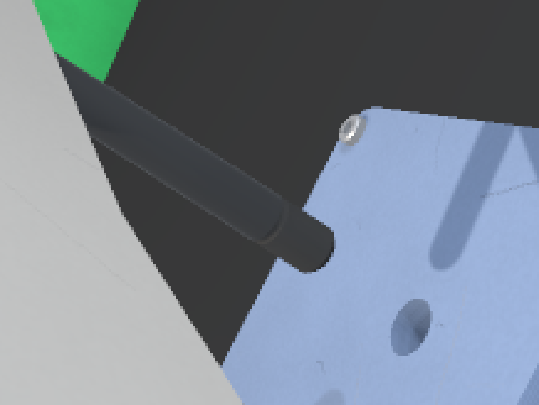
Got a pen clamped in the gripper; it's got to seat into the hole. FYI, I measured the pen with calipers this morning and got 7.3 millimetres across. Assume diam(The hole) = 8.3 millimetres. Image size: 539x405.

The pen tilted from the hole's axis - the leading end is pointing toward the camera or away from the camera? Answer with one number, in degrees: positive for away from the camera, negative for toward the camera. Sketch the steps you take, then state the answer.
If it were straight, the pen would be seen about 66° from end-on
It's seen about 64° from end-on
Its rear end leans 66 - 64 = 2° toward the camera, so its leading end points away from the camera
Final answer: 2

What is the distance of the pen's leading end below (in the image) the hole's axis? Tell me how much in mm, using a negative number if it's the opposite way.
-3.0

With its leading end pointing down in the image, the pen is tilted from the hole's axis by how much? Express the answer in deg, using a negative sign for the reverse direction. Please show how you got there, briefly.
Leading end at (321, 253)
30 mm back along its center line: (135, 133)
If it were straight, that would be at (124, 147)
The difference has a component of 16.7 px up in the image
At about 7.12 px/mm, that's 16.7 / 7.12 = 2.3 mm
Its rear end leans asin(2.3 / 30) = 4° that way, so its leading end points down in the image
Final answer: 4

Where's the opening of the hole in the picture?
(410, 326)

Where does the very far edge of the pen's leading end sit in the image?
(313, 249)

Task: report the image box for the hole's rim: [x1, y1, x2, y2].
[390, 298, 431, 356]

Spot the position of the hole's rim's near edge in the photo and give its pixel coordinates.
(426, 336)
